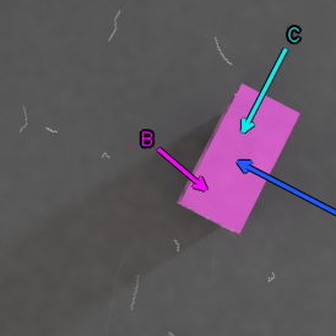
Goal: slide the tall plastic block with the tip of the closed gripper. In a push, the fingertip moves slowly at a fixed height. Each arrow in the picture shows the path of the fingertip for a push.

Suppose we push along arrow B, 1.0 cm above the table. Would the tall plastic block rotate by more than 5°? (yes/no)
yes
